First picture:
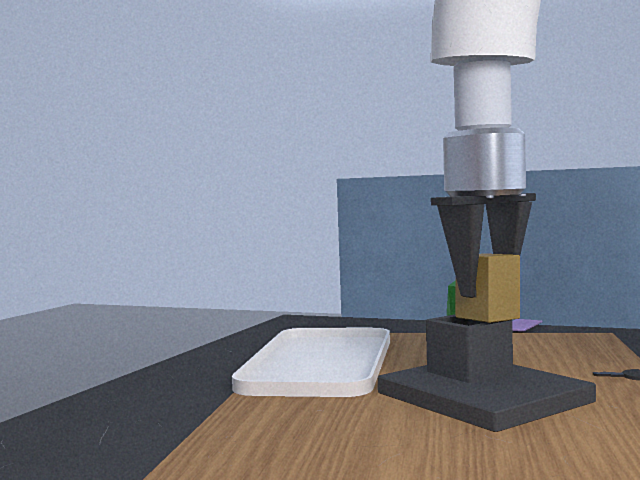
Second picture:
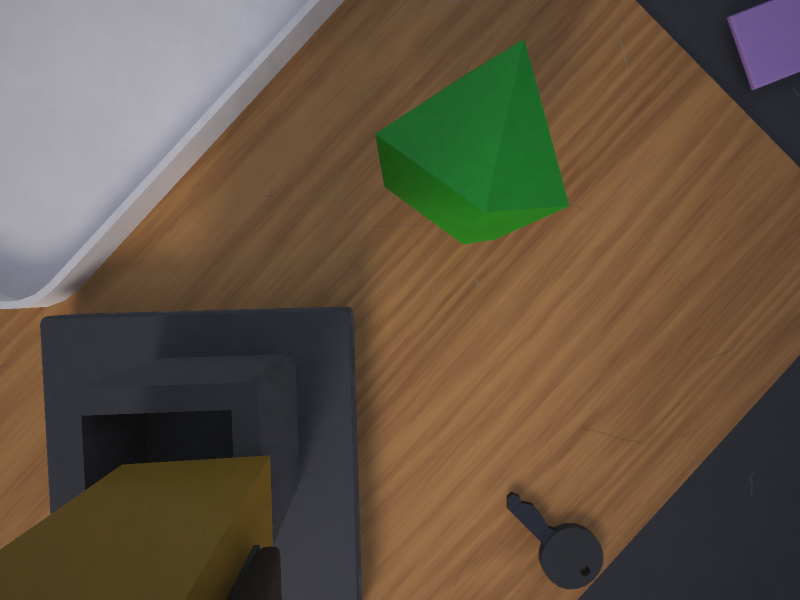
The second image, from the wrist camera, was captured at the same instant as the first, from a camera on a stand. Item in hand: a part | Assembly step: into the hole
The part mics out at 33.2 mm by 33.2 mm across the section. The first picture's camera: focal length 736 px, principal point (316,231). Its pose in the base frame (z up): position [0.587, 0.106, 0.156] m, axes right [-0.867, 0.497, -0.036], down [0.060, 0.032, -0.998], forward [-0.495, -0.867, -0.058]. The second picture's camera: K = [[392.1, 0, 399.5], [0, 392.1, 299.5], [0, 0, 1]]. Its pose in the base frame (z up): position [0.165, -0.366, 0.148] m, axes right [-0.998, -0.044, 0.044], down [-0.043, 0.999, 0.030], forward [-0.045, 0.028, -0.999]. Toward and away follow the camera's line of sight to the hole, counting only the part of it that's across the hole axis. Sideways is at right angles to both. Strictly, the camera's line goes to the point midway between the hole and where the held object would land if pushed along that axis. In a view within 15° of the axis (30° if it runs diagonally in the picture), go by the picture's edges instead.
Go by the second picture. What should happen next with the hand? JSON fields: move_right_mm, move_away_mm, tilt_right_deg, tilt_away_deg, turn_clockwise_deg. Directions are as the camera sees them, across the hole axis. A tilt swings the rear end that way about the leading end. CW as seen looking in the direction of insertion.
{"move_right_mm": -14.1, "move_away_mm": -0.7, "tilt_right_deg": -1, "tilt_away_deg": 3, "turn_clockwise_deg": 0}
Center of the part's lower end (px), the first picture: (487,318)
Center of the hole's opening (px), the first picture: (468,319)
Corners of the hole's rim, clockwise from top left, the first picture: (435,319), (468,314), (501,319), (468,325)
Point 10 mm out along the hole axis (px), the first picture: (468,306)
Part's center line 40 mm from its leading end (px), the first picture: (487,265)
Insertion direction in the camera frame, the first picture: [0.04, 1.00, 0.06]
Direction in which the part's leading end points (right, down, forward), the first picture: [0.01, 1.00, 0.02]
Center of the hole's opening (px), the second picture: (160,484)
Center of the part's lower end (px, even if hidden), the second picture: (200,528)
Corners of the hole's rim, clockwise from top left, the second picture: (81,415), (231,409), (237,552), (88,560)
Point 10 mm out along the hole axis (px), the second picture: (133,508)
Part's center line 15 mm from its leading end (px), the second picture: (169,573)
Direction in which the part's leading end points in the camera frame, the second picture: [-0.09, -0.01, 1.00]
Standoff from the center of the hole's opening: 1 mm
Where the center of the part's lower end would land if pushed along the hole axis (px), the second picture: (203,525)
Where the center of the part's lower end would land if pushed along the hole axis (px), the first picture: (487,319)
